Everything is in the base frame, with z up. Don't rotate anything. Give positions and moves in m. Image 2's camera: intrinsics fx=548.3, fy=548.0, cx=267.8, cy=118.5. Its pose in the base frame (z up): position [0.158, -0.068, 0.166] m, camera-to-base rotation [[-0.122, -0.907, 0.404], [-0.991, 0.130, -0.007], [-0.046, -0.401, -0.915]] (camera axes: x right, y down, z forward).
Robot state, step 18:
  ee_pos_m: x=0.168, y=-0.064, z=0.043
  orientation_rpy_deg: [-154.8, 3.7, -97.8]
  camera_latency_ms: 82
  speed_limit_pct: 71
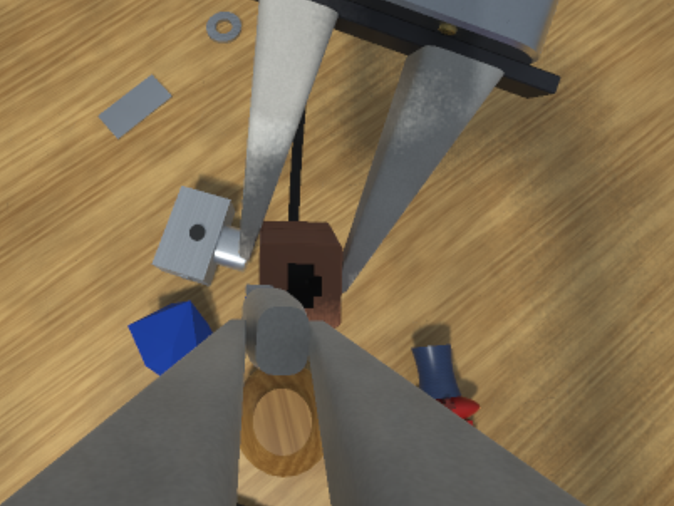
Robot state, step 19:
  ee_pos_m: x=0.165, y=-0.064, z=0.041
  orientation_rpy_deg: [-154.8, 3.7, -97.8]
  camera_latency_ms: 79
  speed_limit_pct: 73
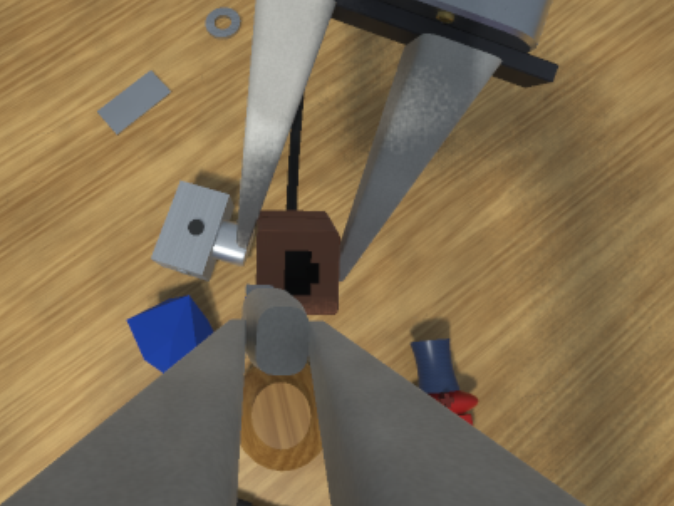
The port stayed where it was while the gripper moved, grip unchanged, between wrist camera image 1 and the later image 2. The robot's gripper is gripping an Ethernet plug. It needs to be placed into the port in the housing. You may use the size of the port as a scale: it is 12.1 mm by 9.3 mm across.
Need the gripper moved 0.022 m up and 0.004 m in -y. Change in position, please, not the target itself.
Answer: x=0.000, y=-0.004, z=0.022
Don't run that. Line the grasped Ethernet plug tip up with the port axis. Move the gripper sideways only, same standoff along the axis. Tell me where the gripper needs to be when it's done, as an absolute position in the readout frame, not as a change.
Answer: x=0.170, y=-0.076, z=0.043
